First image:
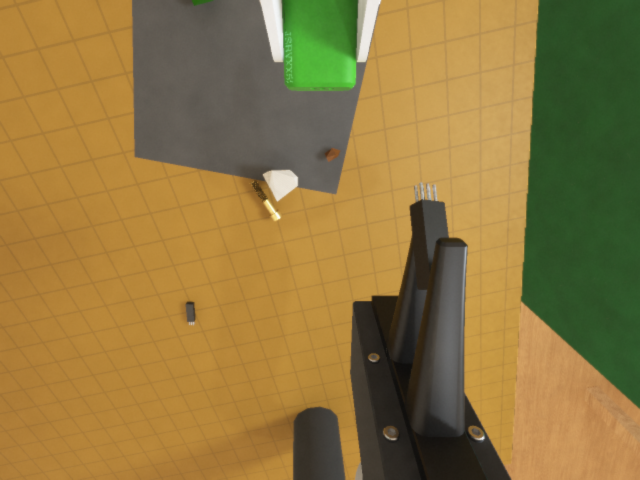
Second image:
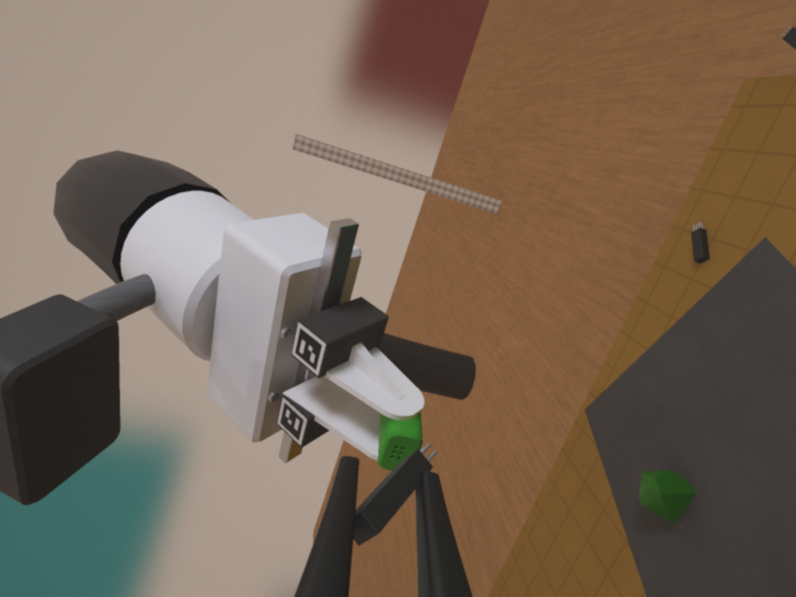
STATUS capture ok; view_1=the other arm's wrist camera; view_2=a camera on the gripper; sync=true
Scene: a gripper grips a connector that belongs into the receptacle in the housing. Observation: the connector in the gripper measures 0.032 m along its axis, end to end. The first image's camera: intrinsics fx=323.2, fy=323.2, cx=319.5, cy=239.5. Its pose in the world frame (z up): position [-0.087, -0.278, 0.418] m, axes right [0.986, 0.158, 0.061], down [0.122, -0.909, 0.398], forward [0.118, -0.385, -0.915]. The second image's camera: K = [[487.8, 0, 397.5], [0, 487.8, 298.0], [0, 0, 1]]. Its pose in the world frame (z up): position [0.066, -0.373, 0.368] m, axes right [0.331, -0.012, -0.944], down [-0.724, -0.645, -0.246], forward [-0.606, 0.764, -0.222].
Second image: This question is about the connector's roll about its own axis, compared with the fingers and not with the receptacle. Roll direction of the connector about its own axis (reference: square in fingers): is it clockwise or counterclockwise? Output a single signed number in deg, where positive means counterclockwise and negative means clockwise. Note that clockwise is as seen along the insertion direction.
-23
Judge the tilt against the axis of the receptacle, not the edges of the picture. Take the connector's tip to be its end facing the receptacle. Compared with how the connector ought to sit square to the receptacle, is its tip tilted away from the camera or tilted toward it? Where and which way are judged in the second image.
Away from the camera
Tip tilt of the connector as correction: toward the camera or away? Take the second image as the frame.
As correction, the tip should be tilted 13° toward the camera.
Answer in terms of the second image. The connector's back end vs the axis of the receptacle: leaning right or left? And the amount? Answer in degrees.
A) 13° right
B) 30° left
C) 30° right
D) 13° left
B
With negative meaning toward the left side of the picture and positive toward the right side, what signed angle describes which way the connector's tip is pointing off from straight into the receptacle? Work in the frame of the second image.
+30°
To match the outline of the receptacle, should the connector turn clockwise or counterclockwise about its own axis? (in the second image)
Counterclockwise
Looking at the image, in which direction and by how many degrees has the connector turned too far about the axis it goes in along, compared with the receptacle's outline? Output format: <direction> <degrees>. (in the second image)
clockwise 22
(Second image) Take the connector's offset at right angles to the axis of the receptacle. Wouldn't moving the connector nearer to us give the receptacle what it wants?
No
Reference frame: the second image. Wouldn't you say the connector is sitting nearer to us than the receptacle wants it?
Yes
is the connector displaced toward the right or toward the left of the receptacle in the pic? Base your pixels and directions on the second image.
toward the right
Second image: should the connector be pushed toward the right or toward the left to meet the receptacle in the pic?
toward the left
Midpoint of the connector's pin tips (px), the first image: (424, 185)
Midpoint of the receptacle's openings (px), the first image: (322, 88)
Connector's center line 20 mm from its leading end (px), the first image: (431, 247)
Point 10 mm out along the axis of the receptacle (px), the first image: (322, 125)
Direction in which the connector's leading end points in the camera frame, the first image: [-0.03, -0.97, 0.23]
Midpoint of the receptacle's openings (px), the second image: (397, 452)
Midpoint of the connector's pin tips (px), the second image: (427, 452)
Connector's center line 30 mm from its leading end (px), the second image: (365, 522)
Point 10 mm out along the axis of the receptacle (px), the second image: (397, 475)
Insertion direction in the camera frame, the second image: [0.00, -0.51, 0.86]
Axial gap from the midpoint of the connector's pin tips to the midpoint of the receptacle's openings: 28.0 mm
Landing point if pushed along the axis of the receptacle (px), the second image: (422, 385)
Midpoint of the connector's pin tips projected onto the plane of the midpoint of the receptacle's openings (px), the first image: (435, 88)
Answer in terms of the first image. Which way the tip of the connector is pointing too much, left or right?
It points too much to the left.
